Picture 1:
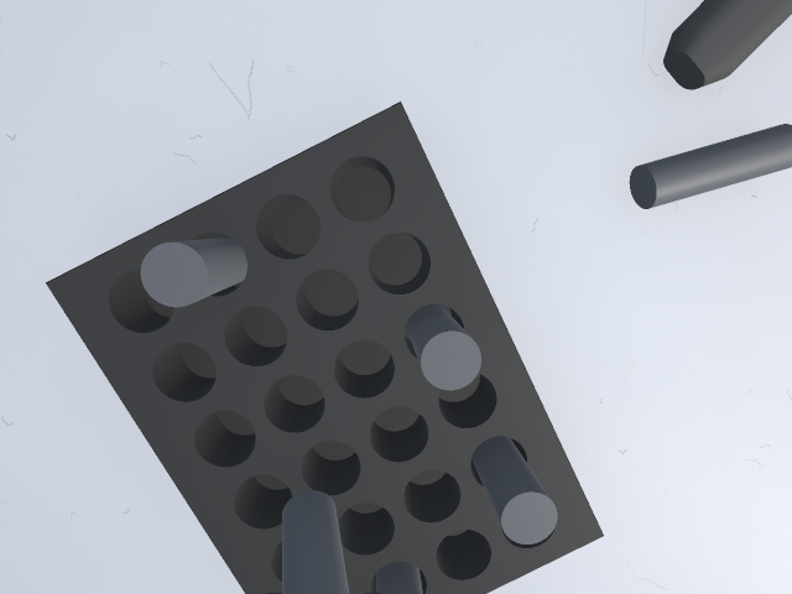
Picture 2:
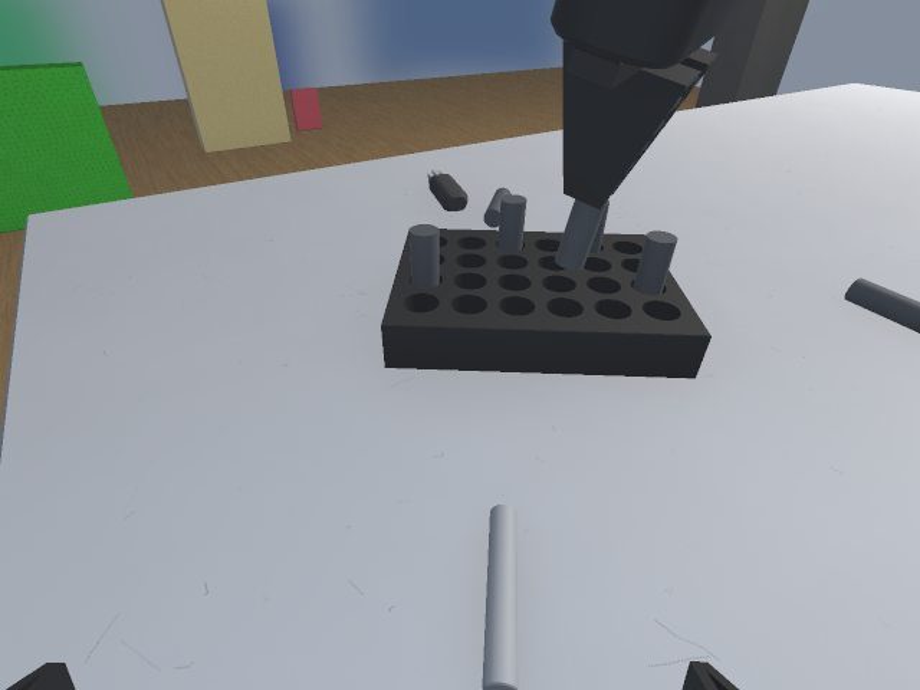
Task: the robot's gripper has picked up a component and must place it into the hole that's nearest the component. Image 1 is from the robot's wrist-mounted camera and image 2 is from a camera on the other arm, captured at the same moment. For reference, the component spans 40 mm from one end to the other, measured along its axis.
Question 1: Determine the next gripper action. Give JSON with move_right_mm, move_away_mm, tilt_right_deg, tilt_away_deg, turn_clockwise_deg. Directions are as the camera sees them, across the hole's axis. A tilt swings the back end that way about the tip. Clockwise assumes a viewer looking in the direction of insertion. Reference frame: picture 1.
{"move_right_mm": 3.3, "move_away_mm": -4.6, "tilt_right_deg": -11, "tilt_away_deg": -6, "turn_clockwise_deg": 0}
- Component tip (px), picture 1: [309, 512]
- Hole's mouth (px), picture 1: [331, 468]
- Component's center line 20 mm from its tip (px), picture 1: [315, 590]
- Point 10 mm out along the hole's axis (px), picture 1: [327, 491]
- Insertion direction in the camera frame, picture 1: [-0.06, -0.15, 0.99]
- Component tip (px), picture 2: [568, 264]
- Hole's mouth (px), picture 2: [558, 283]
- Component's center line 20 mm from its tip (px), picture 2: [585, 216]
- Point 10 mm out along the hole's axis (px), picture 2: [562, 262]
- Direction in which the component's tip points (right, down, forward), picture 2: [-0.21, 0.84, 0.50]
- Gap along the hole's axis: 12 mm
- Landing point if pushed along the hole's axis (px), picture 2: [564, 290]
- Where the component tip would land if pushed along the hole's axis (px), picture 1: [315, 483]
